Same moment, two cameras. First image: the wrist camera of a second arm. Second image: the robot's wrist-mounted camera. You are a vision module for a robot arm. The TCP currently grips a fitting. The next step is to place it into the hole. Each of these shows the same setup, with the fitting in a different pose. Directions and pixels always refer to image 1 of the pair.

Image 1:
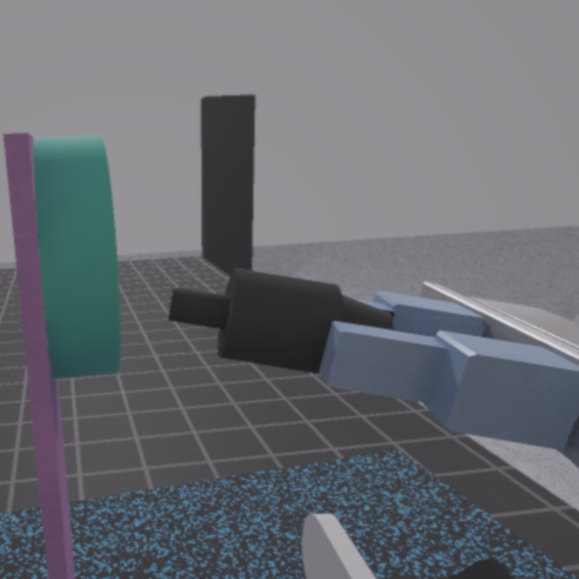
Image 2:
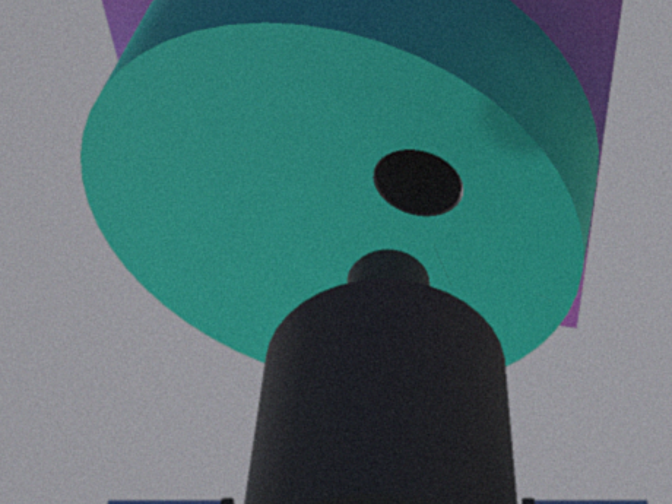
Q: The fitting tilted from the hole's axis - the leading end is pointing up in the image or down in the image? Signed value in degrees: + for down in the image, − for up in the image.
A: -14
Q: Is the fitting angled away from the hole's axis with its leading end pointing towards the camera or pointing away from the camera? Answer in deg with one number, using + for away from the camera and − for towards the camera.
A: 9
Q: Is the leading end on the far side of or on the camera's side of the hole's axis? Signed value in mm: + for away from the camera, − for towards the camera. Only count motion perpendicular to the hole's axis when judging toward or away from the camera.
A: 0.2

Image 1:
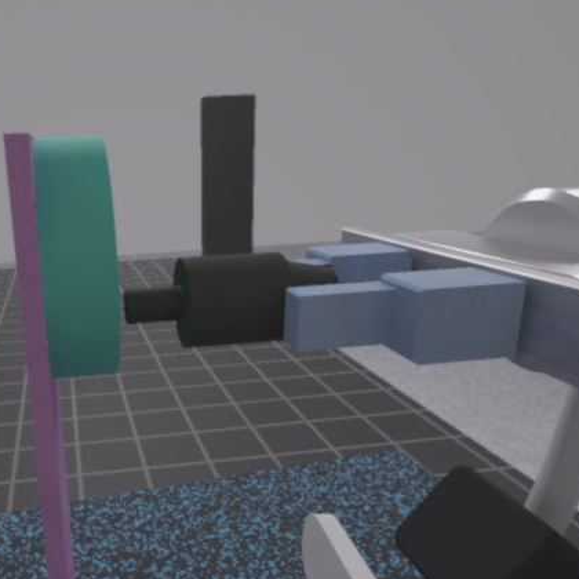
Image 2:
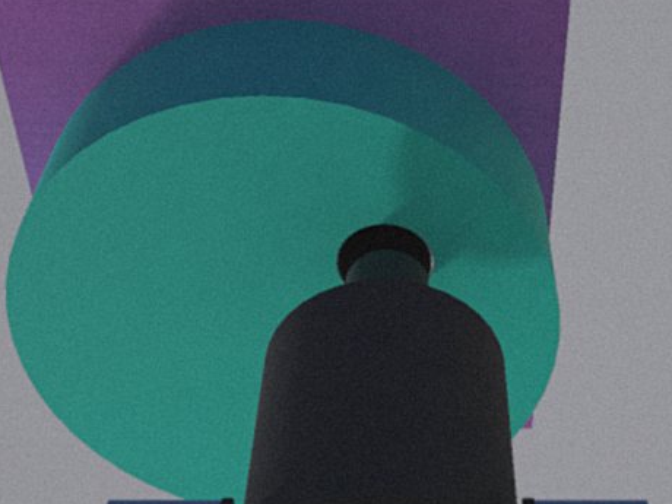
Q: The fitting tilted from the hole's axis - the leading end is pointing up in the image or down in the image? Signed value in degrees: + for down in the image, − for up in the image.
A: 0
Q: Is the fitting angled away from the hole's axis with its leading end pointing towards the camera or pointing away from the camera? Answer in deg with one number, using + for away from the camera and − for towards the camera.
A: 0
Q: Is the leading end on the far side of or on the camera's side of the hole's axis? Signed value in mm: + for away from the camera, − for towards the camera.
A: -0.4

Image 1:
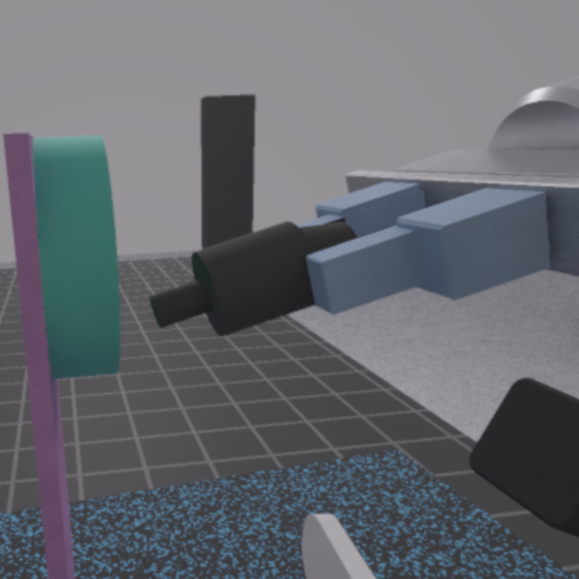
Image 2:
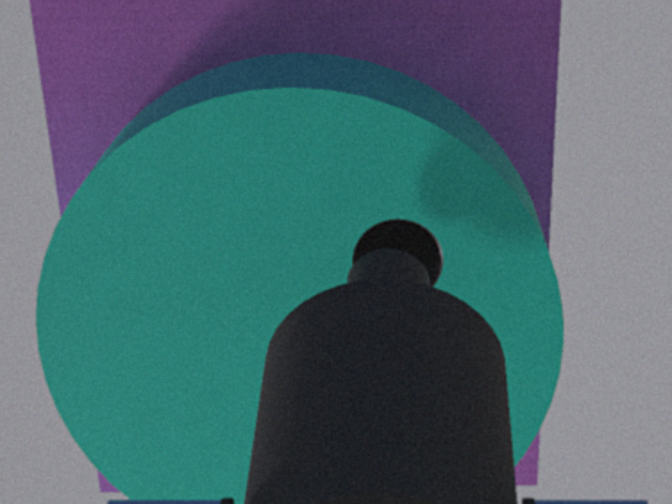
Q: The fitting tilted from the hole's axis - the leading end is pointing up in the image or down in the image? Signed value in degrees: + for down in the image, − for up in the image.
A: 14
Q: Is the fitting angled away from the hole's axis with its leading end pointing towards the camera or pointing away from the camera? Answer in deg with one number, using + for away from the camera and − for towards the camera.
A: 2
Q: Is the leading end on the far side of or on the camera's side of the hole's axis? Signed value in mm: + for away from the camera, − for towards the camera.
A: 1.9

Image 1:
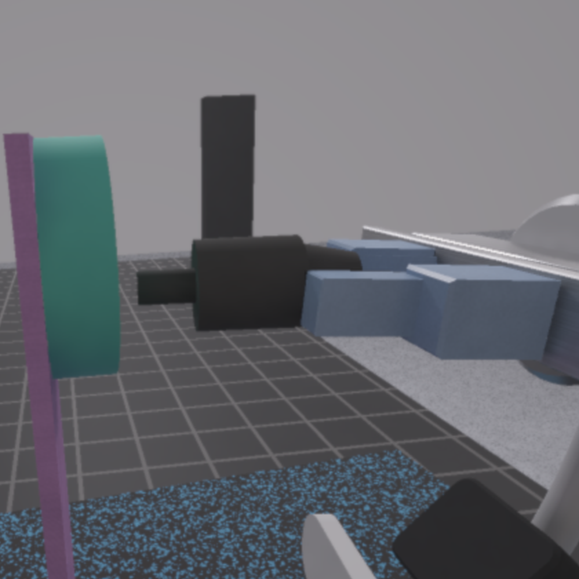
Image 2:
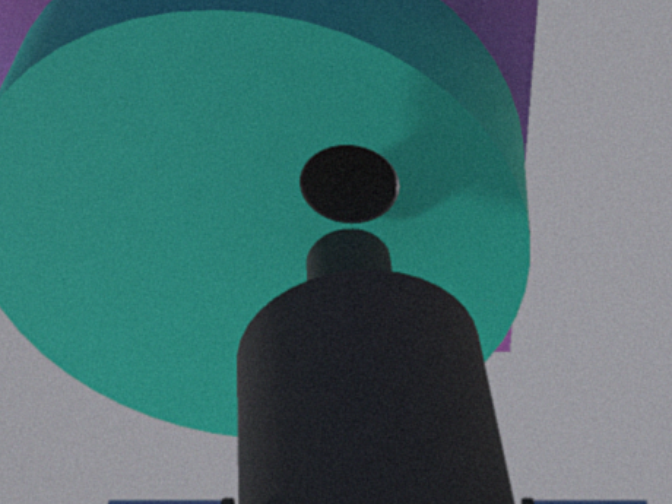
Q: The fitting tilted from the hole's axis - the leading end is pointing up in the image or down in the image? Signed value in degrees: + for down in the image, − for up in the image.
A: -2
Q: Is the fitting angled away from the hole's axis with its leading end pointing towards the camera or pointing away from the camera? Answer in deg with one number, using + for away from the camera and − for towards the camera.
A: 8
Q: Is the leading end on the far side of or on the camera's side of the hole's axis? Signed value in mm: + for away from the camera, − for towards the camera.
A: -1.4

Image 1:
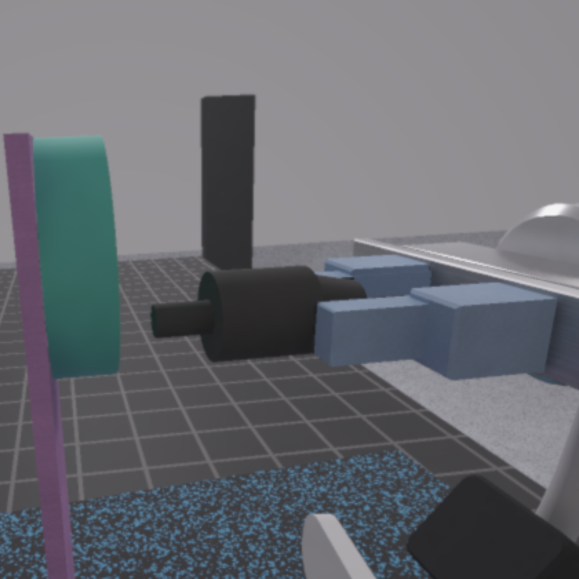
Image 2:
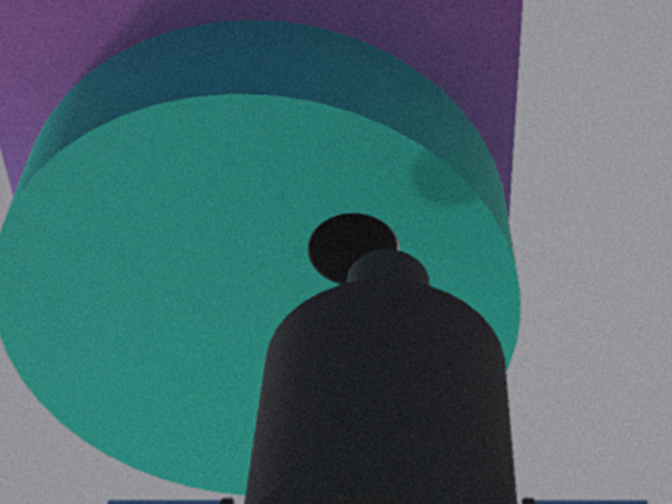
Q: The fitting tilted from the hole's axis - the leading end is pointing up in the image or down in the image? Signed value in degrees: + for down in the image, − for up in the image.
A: 0
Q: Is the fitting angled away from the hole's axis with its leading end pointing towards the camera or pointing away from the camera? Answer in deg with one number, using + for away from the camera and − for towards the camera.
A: -2
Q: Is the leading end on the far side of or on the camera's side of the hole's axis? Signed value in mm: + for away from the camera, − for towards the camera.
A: -3.3

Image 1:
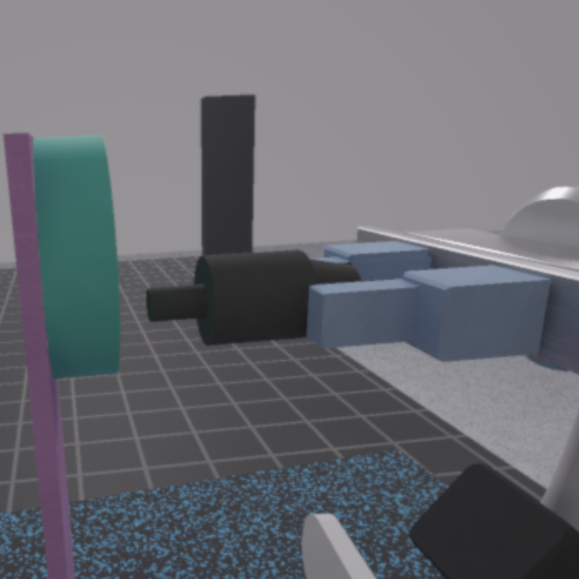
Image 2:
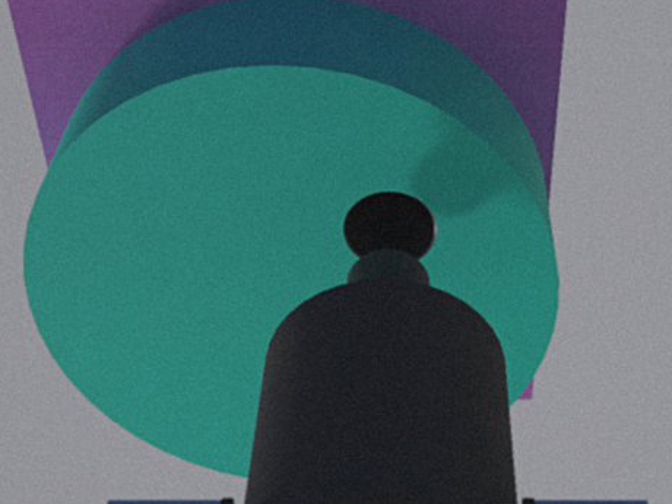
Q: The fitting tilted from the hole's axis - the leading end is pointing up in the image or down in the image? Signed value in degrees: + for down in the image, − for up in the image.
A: 0
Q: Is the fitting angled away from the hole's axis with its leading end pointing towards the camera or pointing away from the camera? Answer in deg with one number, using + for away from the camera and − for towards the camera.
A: 0
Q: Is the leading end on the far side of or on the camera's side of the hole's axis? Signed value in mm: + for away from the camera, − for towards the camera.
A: 0.0
